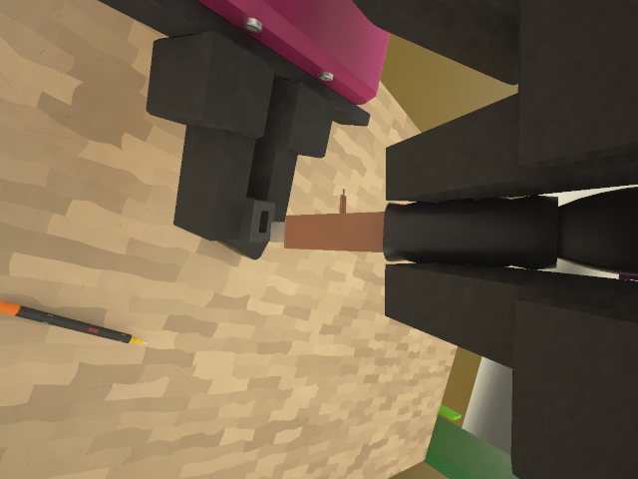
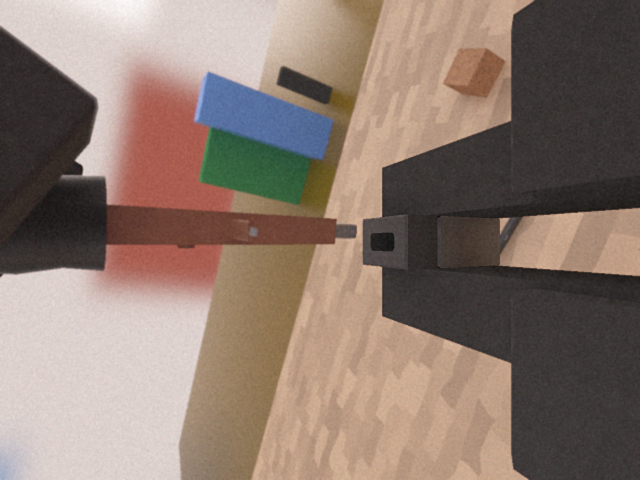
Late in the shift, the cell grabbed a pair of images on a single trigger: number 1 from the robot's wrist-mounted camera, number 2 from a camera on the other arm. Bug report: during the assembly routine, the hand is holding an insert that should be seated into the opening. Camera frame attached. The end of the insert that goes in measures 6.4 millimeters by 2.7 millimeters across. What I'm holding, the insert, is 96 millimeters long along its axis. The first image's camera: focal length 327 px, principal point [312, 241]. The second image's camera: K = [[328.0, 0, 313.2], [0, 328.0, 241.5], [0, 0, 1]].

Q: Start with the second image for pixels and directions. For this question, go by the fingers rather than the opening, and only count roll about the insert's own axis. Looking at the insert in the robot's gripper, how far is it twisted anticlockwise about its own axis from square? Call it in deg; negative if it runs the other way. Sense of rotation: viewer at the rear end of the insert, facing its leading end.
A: -6
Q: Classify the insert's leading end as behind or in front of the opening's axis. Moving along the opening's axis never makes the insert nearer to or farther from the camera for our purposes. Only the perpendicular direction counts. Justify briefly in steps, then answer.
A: The second image: leading end at [345, 230], opening at [381, 242]
The first image: leading end at [273, 232], opening at [263, 221]
Let g be the gap along the axis, d the offset away from the second image's camera, and s the offset downward in the second image
s ≈ -2.1 mm
In the second image it looks 6.7 mm out along the axis: 0.79 g + 0.62 d + 0.01 s = 6.7
In the first image it looks 2.5 mm across the axis (down is positive): 0.99 d - 0.12 s = 2.5
Solving: g = 6.7 mm, d = 2.3 mm
Answer: behind
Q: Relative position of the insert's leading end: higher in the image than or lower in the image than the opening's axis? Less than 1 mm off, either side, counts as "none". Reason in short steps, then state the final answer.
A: Leading end at [345, 230], opening at [381, 242]
Gap along the axis ≈ 6.8 mm
Pushed straight in, it lands at [374, 231]
Its miss has a component of 10.8 px toward the top of the picture
Scale that way ≈ 5.11 px/mm
Offset = 10.8 / 5.11 = 2.1 mm
Answer: higher
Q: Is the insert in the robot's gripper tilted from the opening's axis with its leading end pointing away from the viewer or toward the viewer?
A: away
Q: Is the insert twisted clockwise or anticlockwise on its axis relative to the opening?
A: clockwise
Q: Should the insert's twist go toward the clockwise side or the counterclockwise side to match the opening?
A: counterclockwise
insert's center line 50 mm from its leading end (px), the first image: [439, 232]
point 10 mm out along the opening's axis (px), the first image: [286, 227]
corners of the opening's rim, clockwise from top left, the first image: [261, 210], [269, 211], [266, 232], [258, 232]
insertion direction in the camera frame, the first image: [-0.80, -0.20, 0.57]
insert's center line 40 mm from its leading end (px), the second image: [90, 221]
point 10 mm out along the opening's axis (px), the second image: [336, 242]
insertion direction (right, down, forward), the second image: [0.90, 0.00, 0.45]
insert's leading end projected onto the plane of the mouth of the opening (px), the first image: [258, 228]
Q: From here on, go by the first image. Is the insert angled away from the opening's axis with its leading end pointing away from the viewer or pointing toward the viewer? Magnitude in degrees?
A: away, 2 degrees
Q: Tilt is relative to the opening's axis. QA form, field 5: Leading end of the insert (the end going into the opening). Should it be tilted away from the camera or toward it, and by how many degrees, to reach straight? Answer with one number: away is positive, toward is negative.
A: -2°
